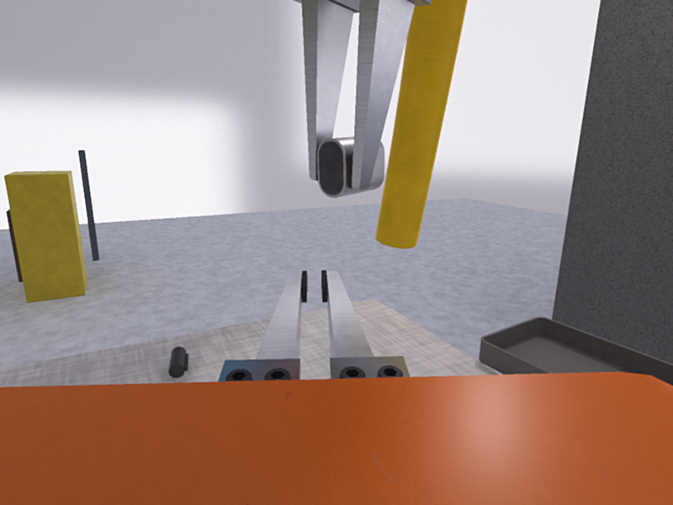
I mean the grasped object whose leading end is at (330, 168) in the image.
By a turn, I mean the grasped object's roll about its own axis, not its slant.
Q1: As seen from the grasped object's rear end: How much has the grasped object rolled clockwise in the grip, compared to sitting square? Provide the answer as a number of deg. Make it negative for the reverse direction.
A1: 5
